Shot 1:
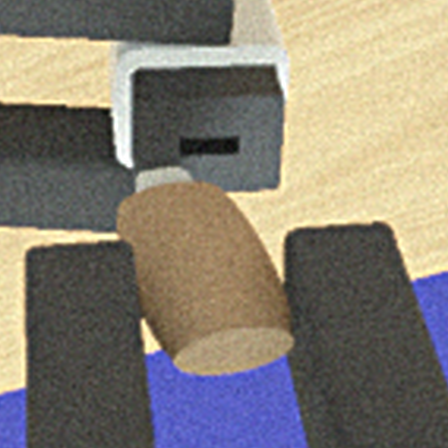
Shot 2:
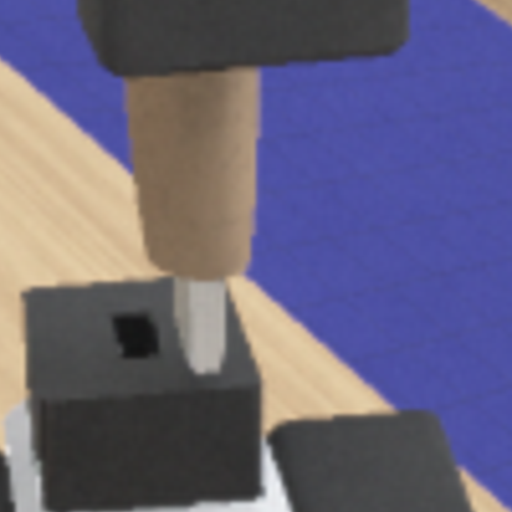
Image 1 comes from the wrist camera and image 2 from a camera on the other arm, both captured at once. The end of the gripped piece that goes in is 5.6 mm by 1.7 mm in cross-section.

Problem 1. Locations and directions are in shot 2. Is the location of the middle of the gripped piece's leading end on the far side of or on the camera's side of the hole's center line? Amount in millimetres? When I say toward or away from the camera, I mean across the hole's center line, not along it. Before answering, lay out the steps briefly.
Shot 2: tip at (201, 362), hole at (136, 334)
Shot 1: tip at (158, 174), hole at (209, 146)
Let g be the gap along the axis, d the offset away from shot 2's camera, and s the offset to the right in shot 2
s ≈ 3.4 mm
In shot 2 it looks -1.6 mm out along the axis: 0.92 g + 0.4 d - 0.01 s = -1.6
In shot 1 it looks -5.8 mm across the axis (right is positive): 0.95 d - 0.31 s = -5.8
Solving: g = 0.5 mm, d = -5.0 mm
=> Camera's side, 5.0 mm
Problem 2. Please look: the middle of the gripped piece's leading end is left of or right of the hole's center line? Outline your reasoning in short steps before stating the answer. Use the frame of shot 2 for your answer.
Tip at (201, 362), hole at (136, 334)
Gap along the axis ≈ 0.4 mm
Pushed straight in, it lands at (201, 369)
Its miss has a component of 64.2 px right
Scale that way ≈ 18.84 px/mm
Offset = 64.2 / 18.84 = 3.4 mm
=> Right
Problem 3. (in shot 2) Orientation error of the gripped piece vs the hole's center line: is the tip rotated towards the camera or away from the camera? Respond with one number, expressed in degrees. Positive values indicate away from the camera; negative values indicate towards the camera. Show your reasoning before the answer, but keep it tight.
If it were straight, the gripped piece would be seen about 66° from end-on
It's seen about 74° from end-on
Its back end leans 74 - 66 = 8° away from the camera, so its tip points towards the camera
=> -8
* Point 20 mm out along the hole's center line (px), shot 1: (231, 259)
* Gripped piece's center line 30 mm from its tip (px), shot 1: (233, 350)
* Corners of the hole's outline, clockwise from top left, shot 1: (180, 139), (238, 137), (237, 154), (180, 156)
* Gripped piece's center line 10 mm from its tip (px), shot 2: (193, 171)
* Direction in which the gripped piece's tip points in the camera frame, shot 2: [0.07, 0.93, 0.37]
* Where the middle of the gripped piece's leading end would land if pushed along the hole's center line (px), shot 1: (158, 171)
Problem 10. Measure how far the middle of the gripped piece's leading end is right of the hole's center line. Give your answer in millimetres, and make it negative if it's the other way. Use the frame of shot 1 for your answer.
-5.7
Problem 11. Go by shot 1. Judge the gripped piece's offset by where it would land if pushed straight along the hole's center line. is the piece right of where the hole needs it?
no
